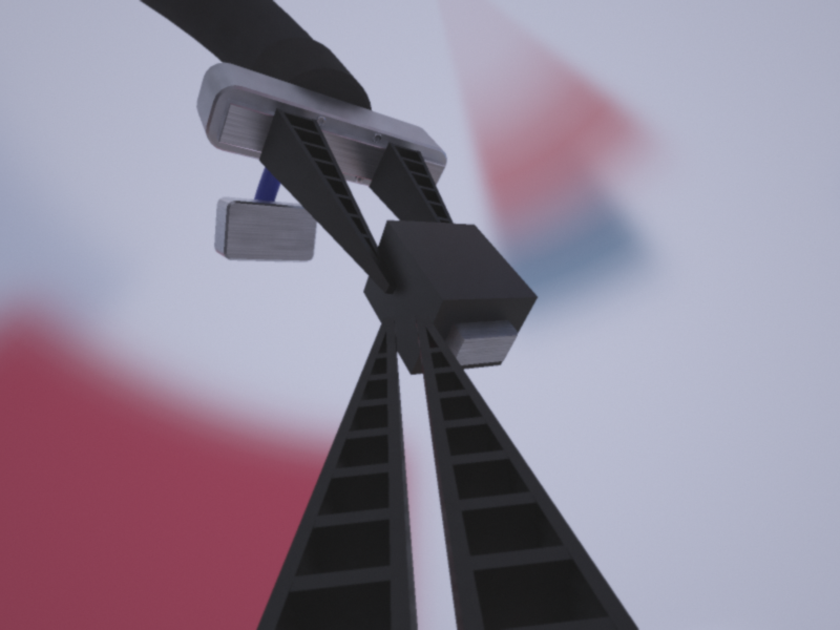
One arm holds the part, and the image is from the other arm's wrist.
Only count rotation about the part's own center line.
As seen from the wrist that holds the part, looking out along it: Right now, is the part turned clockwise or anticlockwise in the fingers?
clockwise
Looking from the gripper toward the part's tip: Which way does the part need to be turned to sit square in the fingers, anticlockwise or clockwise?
anticlockwise
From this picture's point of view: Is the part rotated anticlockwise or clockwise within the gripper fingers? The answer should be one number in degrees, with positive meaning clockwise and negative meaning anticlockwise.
-8
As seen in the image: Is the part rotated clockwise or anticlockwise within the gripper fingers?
anticlockwise
